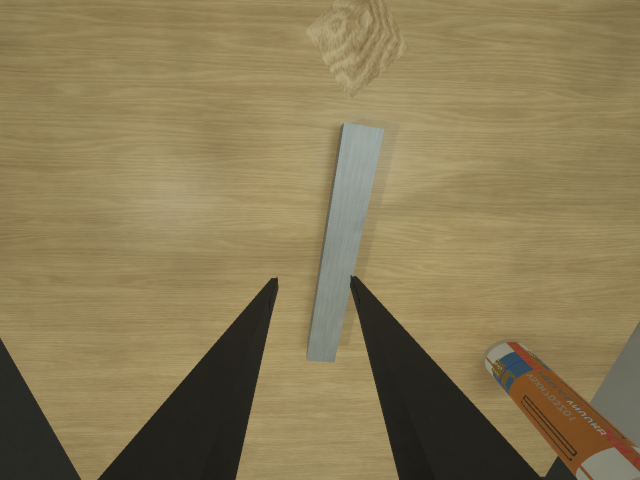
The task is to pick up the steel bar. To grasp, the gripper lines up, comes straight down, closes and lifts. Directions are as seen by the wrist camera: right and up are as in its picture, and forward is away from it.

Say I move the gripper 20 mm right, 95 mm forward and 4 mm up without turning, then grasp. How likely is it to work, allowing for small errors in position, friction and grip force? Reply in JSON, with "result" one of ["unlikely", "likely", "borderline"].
{"result": "borderline"}
